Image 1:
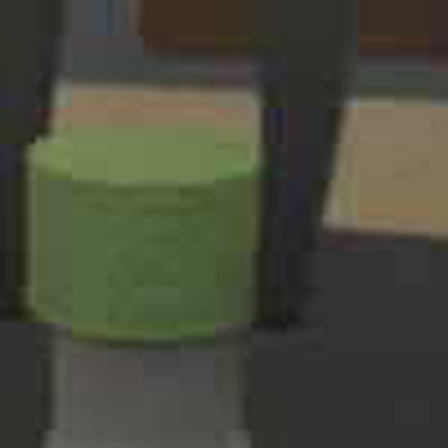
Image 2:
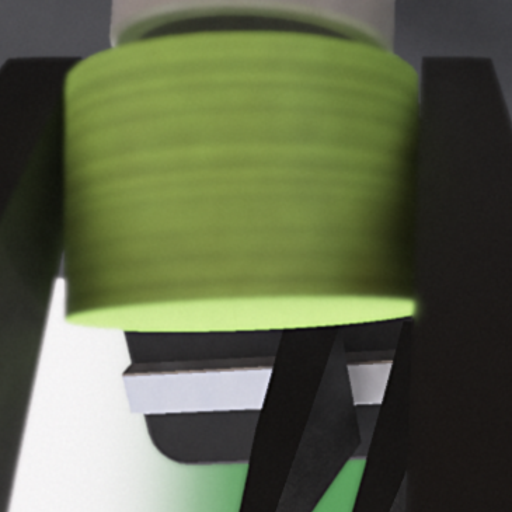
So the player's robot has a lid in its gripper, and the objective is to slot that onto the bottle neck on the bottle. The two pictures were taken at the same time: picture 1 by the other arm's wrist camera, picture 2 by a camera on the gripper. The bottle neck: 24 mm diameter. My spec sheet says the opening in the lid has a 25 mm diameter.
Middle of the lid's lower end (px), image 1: (139, 303)
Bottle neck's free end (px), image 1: (145, 319)
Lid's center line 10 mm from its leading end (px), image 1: (142, 229)
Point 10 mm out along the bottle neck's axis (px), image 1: (144, 244)
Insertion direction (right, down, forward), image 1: [0.03, 0.98, 0.21]
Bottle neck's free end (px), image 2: (254, 56)
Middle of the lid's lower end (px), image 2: (246, 83)
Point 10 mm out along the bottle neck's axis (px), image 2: (249, 168)
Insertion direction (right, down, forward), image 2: [0.00, -0.97, 0.25]
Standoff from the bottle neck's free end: 2.3 mm
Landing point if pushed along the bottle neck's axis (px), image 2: (247, 58)
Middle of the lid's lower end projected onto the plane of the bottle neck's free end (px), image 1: (139, 320)
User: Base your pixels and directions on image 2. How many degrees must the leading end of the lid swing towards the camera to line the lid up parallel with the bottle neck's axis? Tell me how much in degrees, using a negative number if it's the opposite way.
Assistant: -2
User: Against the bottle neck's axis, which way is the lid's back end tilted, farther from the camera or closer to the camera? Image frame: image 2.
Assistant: Farther
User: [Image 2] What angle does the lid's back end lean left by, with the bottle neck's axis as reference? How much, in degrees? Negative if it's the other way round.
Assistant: -3
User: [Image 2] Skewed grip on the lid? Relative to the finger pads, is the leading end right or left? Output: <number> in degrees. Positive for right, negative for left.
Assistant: -3
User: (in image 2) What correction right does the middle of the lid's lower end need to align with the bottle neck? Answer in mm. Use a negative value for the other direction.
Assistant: 0.6
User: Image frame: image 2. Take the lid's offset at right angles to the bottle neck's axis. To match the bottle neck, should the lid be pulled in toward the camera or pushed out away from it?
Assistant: Pulled in
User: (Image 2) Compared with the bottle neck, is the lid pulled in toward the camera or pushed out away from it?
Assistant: Pushed out
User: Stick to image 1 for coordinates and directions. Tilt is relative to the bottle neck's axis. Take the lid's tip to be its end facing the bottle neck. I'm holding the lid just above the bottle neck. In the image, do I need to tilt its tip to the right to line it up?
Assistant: Yes
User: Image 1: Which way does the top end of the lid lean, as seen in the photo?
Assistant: Right
